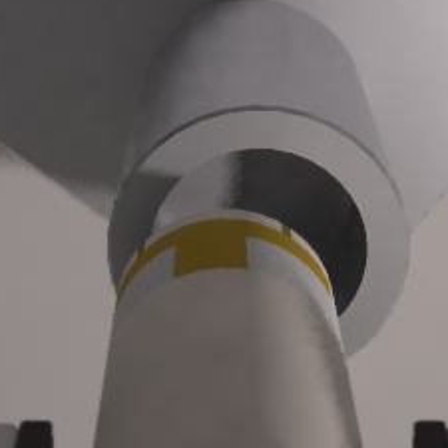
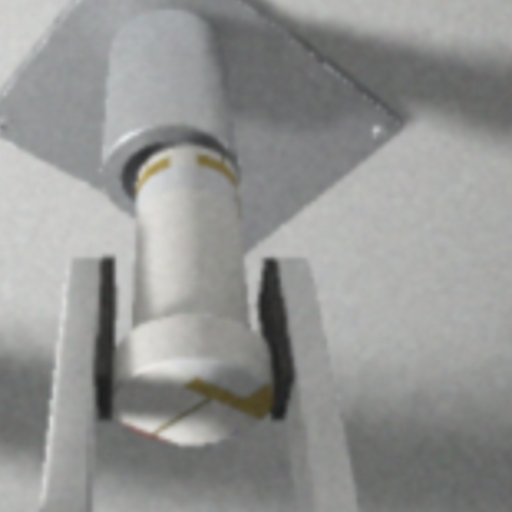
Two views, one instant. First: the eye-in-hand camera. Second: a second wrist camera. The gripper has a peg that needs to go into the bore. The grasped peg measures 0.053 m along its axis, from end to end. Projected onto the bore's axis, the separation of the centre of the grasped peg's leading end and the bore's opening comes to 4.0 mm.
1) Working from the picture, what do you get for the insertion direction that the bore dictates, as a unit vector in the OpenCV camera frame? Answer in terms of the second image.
[0.02, -0.73, 0.68]

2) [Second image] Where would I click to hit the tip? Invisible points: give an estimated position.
(187, 180)

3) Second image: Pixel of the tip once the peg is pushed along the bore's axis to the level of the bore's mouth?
(186, 167)

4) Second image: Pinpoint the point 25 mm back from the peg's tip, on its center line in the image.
(189, 272)

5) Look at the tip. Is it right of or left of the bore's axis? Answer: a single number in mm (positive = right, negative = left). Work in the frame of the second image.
3.4

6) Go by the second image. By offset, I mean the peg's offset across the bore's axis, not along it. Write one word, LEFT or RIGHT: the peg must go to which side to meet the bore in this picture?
LEFT

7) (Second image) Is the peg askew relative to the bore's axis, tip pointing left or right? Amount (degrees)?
1° right

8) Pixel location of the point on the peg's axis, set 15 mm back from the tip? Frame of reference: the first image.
(226, 388)

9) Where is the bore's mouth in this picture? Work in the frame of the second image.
(170, 178)

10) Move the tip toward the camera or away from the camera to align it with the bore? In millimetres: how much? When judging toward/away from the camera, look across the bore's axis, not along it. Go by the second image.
3.2 mm away

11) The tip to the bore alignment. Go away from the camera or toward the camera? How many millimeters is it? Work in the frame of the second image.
3.2 mm away

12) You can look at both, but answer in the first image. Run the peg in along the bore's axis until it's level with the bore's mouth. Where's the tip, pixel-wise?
(224, 284)

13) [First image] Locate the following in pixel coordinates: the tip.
(224, 302)

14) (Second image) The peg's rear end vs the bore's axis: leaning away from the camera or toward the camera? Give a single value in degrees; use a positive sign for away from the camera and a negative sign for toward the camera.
-1

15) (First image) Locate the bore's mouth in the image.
(258, 251)

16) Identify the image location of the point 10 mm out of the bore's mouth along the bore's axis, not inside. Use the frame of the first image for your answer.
(260, 298)

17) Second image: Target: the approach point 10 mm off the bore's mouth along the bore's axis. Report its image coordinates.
(171, 212)
